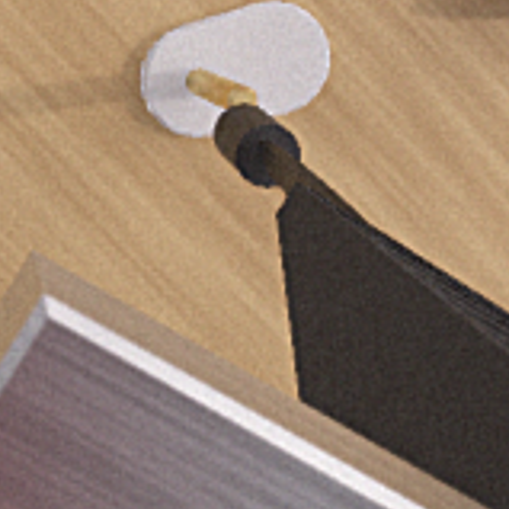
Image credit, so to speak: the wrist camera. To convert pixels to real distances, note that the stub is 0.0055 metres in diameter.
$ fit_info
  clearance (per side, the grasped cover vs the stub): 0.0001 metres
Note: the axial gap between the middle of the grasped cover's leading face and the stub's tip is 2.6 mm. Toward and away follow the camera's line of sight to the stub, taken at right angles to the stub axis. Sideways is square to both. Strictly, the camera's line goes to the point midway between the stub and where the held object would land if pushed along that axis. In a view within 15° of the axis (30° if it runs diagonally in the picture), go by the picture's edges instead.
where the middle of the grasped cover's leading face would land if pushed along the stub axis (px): [238, 130]

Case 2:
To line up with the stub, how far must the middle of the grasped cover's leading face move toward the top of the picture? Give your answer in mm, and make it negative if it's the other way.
5.0
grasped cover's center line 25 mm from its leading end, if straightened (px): [296, 160]

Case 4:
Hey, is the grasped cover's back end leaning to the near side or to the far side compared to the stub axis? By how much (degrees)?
0 deg

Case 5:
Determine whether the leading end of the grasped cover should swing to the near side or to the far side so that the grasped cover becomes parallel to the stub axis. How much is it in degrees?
0 deg
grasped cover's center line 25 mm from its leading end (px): [288, 174]
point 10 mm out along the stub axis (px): [264, 110]
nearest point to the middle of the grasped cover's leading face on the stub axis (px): [249, 103]
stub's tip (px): [244, 101]
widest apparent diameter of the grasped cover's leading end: 62 px
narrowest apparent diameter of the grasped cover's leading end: 59 px
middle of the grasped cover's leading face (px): [243, 132]

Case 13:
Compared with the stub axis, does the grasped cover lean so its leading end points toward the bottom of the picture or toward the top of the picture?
up

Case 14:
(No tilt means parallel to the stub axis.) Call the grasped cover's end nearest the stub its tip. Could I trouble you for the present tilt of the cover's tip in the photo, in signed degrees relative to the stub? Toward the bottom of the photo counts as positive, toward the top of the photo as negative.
-6°
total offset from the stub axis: 5.2 mm
